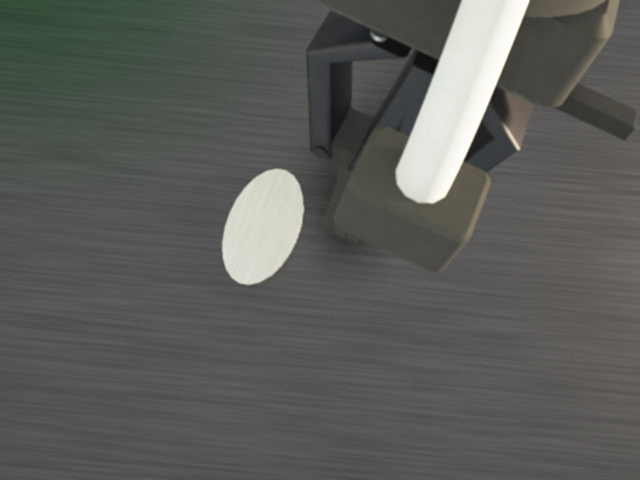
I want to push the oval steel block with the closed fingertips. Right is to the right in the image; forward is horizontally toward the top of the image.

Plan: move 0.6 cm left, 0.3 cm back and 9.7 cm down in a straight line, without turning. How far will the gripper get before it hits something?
All the way
